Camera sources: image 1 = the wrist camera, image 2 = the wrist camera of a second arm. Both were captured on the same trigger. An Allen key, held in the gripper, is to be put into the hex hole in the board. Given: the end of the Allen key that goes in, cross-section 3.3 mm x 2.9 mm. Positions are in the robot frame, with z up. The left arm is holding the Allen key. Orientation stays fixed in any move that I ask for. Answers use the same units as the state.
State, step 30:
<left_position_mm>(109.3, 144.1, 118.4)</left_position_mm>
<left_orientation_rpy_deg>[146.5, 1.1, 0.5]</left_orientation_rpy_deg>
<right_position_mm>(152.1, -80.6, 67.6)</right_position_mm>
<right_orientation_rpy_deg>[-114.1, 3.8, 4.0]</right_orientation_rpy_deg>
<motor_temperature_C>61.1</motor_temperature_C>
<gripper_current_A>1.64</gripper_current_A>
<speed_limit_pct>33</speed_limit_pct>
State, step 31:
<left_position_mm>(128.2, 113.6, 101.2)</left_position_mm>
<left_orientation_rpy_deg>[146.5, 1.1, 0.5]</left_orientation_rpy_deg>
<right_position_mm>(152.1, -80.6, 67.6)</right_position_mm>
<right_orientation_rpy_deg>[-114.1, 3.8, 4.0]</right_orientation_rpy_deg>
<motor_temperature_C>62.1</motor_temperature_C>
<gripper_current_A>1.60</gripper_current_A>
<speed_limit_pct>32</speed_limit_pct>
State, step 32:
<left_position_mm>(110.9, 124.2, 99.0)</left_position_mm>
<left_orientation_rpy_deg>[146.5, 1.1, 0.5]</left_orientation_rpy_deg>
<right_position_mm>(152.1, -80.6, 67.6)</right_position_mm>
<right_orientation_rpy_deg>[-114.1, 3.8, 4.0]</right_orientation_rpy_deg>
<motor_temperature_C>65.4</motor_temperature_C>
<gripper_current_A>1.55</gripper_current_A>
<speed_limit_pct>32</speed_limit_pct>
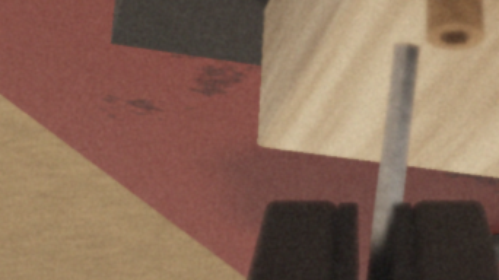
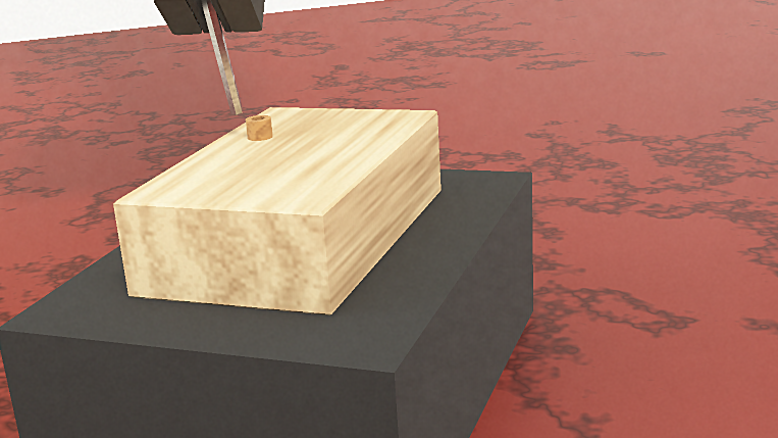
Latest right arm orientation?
[-114.1, 3.8, 4.0]

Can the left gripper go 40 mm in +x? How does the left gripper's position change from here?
(40.0, 0.0, 0.0)

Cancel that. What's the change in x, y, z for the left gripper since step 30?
(1.6, -19.9, -19.4)
